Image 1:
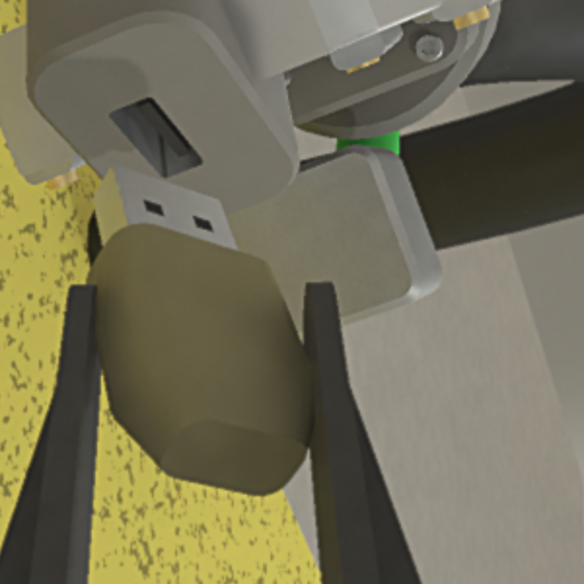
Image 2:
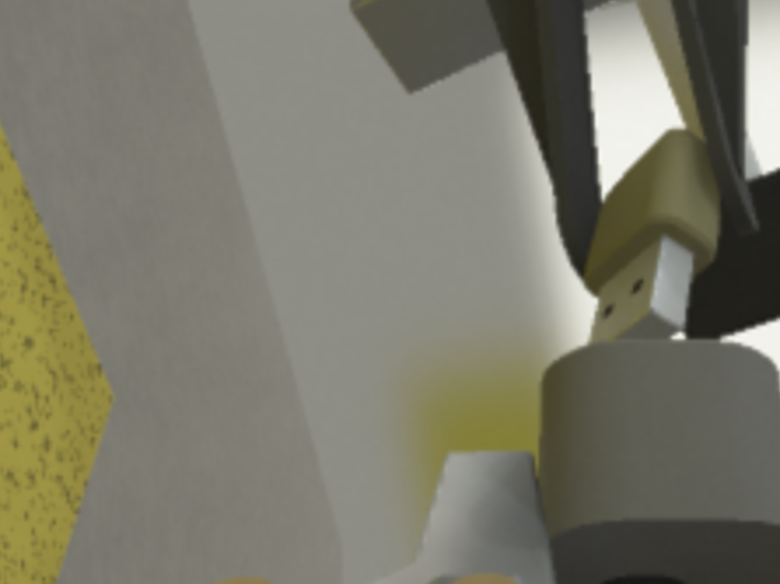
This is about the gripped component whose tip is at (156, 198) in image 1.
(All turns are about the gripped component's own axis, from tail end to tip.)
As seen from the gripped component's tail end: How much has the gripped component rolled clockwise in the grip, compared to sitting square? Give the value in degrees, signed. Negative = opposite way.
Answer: 29.7
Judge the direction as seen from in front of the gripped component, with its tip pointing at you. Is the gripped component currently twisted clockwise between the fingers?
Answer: No
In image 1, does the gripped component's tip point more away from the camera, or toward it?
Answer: Away
